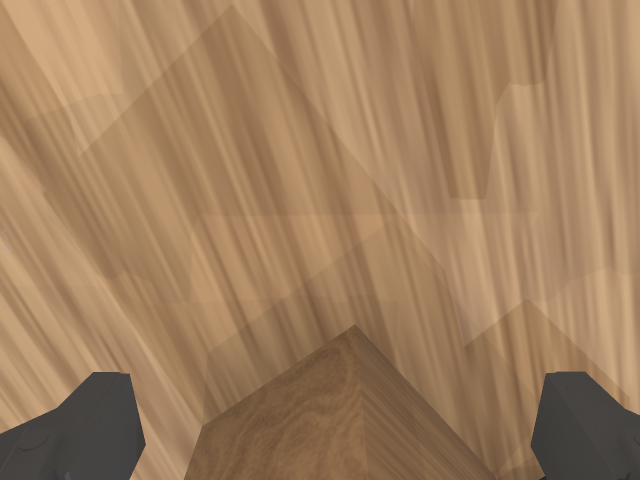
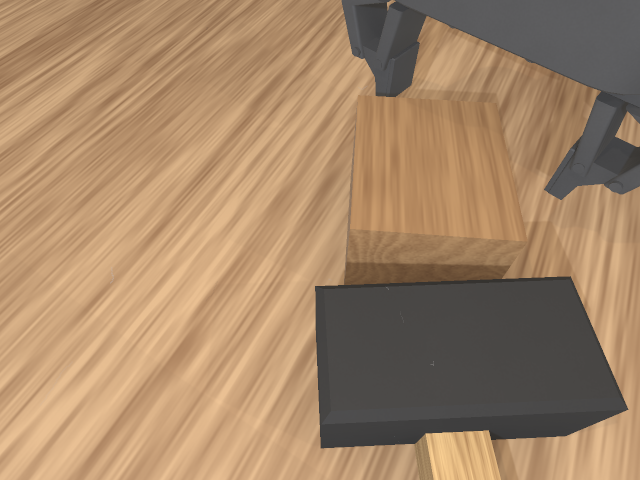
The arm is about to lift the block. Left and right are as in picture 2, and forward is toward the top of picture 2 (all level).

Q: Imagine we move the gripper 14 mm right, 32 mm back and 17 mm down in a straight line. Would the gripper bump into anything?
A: Yes
